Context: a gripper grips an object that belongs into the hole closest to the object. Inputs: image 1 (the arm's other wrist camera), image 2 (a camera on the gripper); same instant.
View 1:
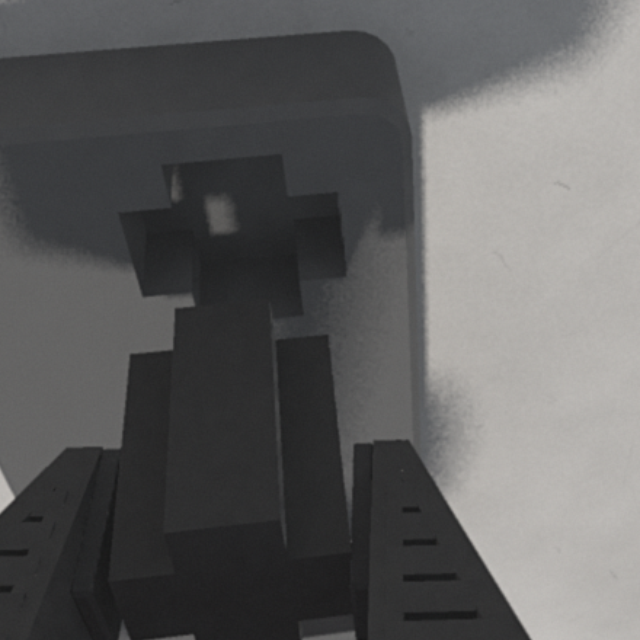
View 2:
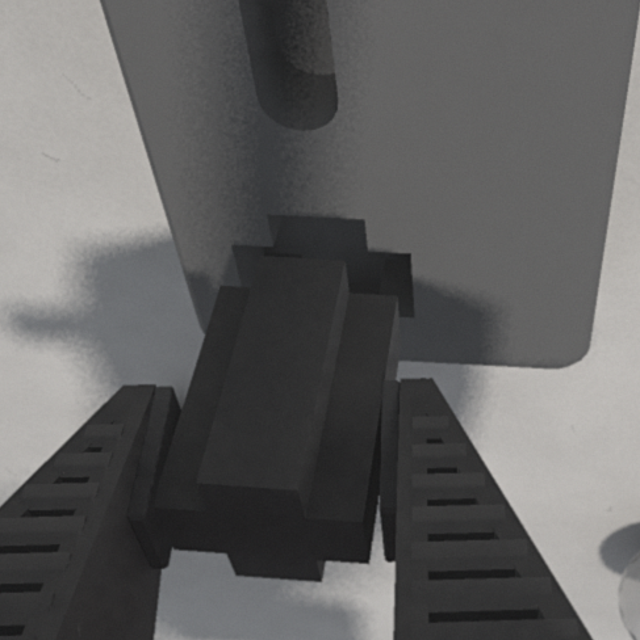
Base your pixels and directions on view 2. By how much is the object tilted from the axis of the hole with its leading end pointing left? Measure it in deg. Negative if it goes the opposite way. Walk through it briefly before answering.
Leading end at [313, 316]
30 mm back along its center line: [271, 504]
If it were straight, that would be at [269, 496]
The difference has a component of 3.5 px right
At about 8.21 px/mm, that's 3.5 / 8.21 = 0.4 mm
Its rear end leans asin(0.4 / 30) = 1° that way, so its leading end points left
So: +1

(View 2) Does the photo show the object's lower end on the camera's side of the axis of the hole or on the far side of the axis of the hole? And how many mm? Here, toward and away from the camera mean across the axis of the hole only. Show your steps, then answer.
View 2: leading end at [313, 316], hole at [325, 282]
View 1: leading end at [236, 376], hole at [238, 246]
Let g be the gap along the axis, d the offset away from view 2's camera, and s the offset to the right in view 2
s ≈ -0.6 mm
In view 2 it looks 5.2 mm out along the axis: 0.73 g + 0.68 d = 5.2
In view 1 it looks 16.9 mm out along the axis: 0.64 g - 0.76 d - 0.11 s = 16.9
Solving: g = 15.6 mm, d = -9.1 mm
So: camera's side, 9.1 mm

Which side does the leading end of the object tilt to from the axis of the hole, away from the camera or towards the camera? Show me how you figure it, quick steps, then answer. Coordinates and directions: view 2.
Leading end at [313, 316]
30 mm back along its center line: [271, 504]
If it were straight, that would be at [269, 496]
The difference has a component of 7.2 px away from the camera
At about 4.13 px/mm, that's 7.2 / 4.13 = 1.7 mm
Its rear end leans asin(1.7 / 30) = 3° that way, so its leading end points towards the camera
So: towards

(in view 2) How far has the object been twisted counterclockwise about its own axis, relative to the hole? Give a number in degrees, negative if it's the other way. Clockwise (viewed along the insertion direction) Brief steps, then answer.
Across its leading end, its midline runs from [227, 311] to [399, 321]
Matched to the hole, that would run from [228, 311] to [399, 321]
So it's rolled about 1° clockwise
So: -1
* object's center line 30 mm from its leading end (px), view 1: [238, 564]
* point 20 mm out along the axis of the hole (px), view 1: [240, 353]
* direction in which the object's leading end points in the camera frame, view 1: [-0.15, -0.68, 0.72]
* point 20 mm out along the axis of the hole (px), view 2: [302, 379]
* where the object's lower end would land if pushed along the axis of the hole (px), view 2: [331, 243]
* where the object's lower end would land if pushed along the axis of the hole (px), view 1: [234, 295]
